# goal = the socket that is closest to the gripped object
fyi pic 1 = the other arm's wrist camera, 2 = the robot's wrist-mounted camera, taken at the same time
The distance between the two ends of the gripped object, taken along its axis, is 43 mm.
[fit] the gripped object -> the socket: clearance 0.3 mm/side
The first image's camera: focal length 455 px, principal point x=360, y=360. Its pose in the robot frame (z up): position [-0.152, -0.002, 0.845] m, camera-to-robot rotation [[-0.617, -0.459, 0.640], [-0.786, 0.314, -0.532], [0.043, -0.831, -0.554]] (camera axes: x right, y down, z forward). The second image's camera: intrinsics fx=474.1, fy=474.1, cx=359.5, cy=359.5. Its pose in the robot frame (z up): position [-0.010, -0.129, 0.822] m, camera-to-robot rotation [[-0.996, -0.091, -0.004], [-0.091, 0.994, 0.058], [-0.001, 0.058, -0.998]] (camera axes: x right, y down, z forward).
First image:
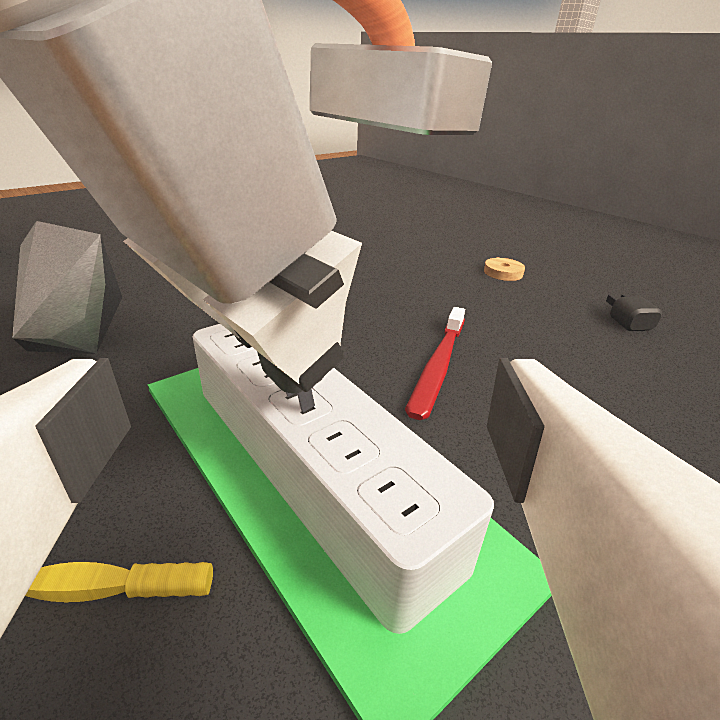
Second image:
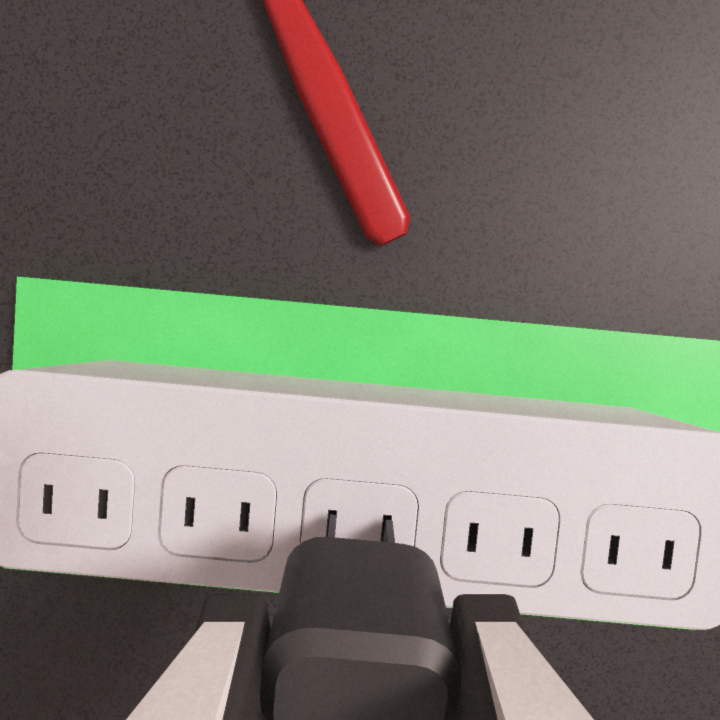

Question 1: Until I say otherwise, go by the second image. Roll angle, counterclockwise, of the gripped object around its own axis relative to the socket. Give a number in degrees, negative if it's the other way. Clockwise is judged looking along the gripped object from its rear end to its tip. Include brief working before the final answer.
Across its tip, its midline runs from x=329, y=525 to x=390, y=531
Matched to the socket, that would run from x=329, y=526 to x=390, y=531
So it's rolled about 1° clockwise
=> -1
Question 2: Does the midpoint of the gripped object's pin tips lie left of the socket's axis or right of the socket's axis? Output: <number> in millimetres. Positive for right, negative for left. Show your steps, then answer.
Tip at x=360, y=528, socket at x=358, y=527
Gap along the axis ≈ 1.2 mm
Pushed straight in, it lands at x=360, y=526
Its miss has a component of 1.2 px right
Scale that way ≈ 4.33 px/mm
Offset = 1.2 / 4.33 = 0.3 mm
=> 0.3
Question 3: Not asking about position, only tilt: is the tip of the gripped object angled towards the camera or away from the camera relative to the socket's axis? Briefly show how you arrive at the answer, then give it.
Tip at x=360, y=528
30 mm back along its center line: x=360, y=632
If it were straight, that would be at x=359, y=603
The difference has a component of 30.5 px away from the camera
At about 5.83 px/mm, that's 30.5 / 5.83 = 5.2 mm
Its rear end leans asin(5.2 / 30) = 10° that way, so its tip points towards the camera
=> towards
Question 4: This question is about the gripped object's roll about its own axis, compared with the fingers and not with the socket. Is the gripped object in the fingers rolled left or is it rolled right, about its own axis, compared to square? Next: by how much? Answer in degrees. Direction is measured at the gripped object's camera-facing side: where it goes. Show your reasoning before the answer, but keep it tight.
Across its tip, its midline runs from x=329, y=525 to x=390, y=531
Square in the fingers, that would run from x=328, y=528 to x=391, y=528
So it's rolled about 6° right
=> 6° right
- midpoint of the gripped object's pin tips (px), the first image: x=300, y=400
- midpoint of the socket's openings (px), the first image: x=300, y=402
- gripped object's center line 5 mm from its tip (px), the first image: x=298, y=393
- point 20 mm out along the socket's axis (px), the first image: x=298, y=366
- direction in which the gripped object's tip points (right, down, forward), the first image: [0.08, 0.76, 0.65]
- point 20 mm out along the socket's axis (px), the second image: x=358, y=570
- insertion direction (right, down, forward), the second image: [0.00, -0.06, 1.00]
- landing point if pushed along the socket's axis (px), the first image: x=300, y=403
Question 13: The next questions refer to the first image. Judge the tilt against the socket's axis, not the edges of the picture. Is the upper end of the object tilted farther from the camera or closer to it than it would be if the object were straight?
closer
